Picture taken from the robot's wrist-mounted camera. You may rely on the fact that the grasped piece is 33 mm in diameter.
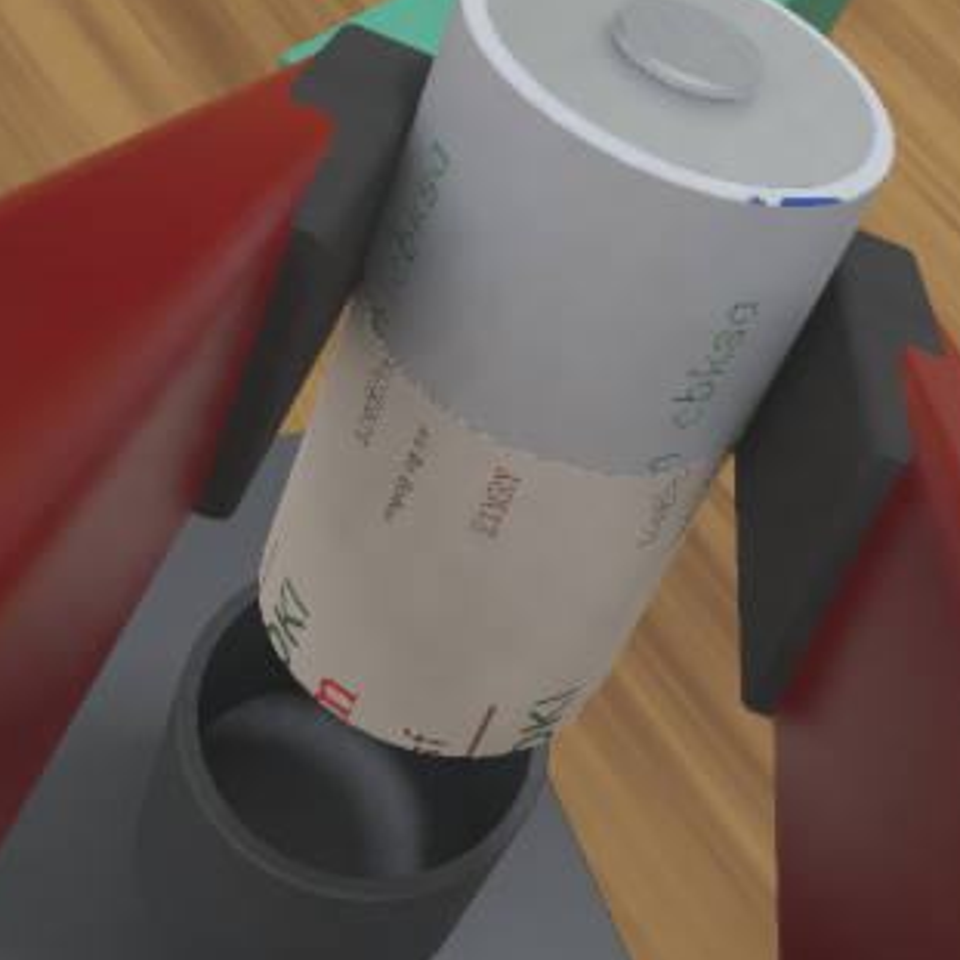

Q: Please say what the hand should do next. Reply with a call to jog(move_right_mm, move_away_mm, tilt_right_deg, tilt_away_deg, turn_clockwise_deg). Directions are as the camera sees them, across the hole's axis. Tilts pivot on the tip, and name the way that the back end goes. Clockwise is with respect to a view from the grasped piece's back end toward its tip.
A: jog(-1.4, -0.2, 1, -9, 0)

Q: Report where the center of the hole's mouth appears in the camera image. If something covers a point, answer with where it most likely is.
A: x=371, y=713

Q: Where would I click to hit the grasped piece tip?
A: x=439, y=604

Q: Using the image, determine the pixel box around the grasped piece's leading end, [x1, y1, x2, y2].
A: [258, 471, 609, 759]

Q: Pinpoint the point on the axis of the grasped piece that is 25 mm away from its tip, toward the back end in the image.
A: x=526, y=412

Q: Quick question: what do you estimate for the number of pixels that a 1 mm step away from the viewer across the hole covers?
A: 9.1

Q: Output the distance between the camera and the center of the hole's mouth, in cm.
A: 17.2 cm

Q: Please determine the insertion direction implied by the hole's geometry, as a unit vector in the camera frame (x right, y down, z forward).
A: [-0.36, 0.65, 0.66]

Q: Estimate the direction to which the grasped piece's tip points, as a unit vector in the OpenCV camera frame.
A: [-0.38, 0.75, 0.55]

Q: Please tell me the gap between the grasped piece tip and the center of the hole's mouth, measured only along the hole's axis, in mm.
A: 22 mm

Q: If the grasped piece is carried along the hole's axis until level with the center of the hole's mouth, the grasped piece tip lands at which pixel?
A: x=385, y=717

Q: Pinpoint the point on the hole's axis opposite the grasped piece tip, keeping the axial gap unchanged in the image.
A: x=425, y=600
